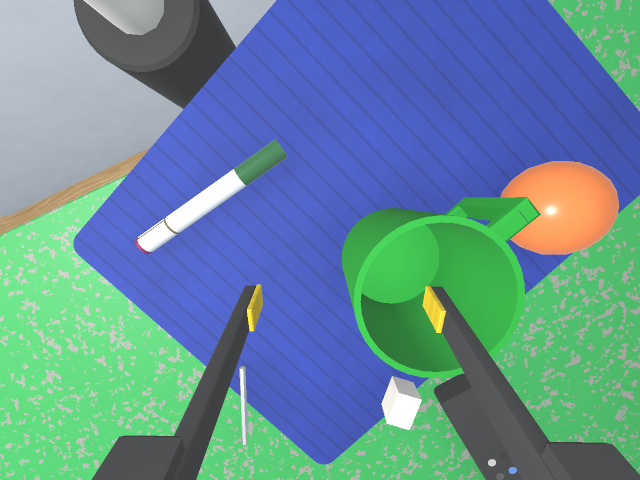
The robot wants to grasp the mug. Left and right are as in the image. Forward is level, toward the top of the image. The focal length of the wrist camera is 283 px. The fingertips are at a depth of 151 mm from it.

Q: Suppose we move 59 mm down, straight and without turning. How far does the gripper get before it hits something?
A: All the way

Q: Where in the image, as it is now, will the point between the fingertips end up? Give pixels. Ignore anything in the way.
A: [337, 267]

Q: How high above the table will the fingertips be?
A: 33 mm
